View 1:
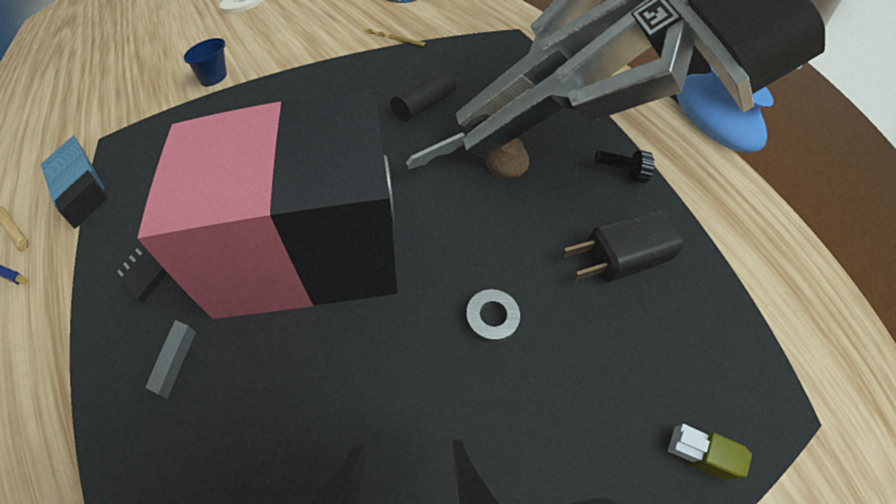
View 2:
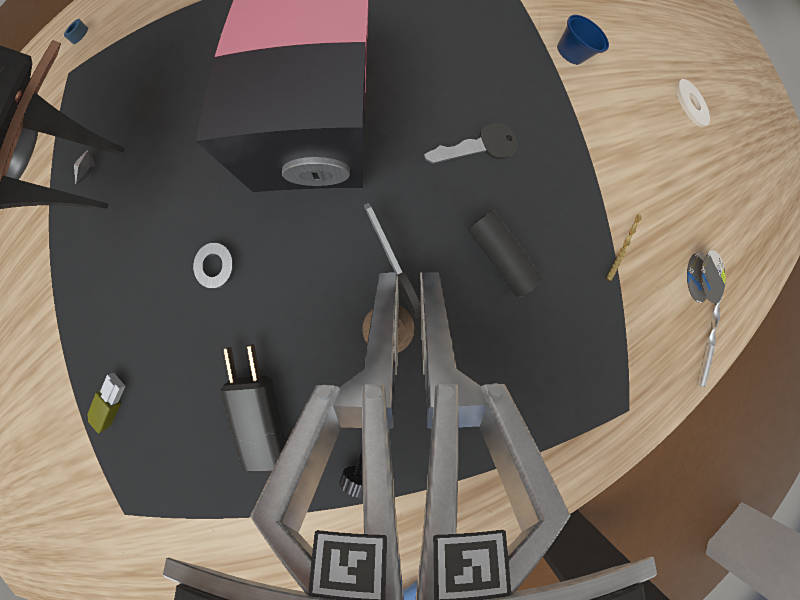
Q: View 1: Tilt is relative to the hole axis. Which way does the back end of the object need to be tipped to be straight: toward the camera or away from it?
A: The back end needs to be tipped toward the camera.
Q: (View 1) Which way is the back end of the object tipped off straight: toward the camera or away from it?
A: The back end is tipped away from the camera.
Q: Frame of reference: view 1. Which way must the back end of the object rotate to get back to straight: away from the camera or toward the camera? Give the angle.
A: Toward the camera, 16°
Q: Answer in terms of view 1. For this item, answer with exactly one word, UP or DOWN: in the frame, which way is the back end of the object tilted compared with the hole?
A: UP
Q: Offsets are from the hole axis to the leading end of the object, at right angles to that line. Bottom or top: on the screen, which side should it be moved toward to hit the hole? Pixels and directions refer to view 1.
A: bottom
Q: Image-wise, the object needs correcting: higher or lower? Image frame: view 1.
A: Lower
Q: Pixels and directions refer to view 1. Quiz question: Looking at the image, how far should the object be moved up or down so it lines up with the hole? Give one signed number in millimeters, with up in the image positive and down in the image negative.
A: -9 mm
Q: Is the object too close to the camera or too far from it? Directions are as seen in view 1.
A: Too far
